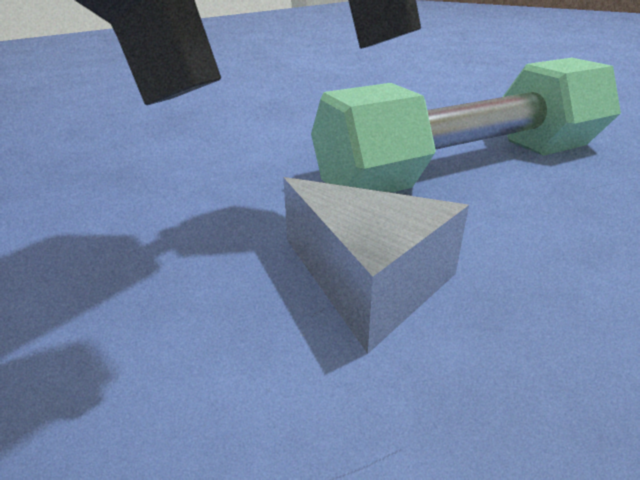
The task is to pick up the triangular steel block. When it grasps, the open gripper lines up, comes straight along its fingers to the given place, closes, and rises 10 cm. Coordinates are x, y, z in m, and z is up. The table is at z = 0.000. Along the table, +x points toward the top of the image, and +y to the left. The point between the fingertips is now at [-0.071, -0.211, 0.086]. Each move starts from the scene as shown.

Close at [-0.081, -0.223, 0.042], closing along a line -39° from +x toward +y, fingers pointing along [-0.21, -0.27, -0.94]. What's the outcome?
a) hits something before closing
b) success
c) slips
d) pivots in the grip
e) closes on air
e

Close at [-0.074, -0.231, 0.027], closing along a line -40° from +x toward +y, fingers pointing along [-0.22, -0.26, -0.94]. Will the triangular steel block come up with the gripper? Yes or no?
Yes

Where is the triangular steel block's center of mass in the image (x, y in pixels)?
[368, 250]

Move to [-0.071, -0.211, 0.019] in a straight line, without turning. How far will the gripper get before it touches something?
About 0.045 m

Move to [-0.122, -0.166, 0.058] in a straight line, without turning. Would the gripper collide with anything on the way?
No.

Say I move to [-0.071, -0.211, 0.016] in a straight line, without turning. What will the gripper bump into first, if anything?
The dumbbell

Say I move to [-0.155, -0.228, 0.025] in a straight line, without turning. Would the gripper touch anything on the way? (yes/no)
yes
